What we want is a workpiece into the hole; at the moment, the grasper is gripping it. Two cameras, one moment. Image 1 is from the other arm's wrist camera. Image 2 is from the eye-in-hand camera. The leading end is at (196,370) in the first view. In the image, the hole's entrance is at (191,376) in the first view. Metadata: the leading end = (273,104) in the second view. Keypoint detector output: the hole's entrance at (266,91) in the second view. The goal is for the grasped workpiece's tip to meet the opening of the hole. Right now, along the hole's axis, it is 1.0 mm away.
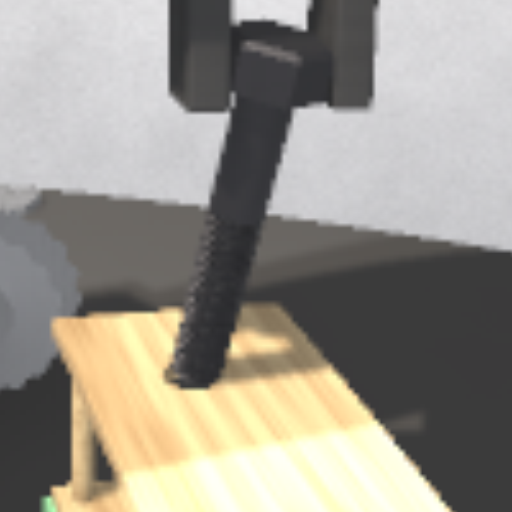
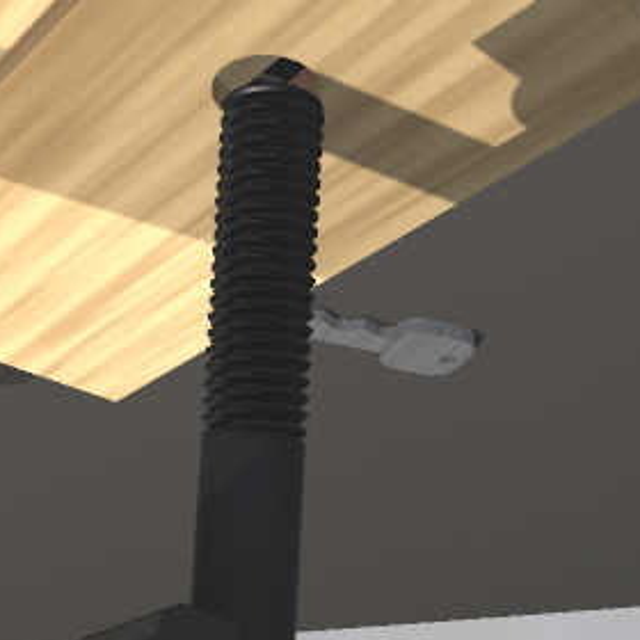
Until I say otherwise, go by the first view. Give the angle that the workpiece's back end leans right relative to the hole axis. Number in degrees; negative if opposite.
+9

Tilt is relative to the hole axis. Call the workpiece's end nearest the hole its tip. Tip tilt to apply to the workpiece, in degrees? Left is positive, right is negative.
-9°

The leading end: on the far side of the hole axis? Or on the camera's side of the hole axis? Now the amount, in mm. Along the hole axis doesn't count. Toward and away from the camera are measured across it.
0 mm

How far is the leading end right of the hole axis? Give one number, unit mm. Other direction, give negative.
+1

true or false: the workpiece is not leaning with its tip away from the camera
false
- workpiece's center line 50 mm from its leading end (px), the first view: (260,118)
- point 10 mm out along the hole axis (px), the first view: (194,325)
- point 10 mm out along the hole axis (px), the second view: (262,181)
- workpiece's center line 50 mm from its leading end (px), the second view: (242,628)
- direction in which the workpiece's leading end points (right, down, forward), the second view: [0.06, -0.99, 0.14]
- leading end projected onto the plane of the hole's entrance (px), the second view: (273,95)
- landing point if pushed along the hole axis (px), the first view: (195,375)
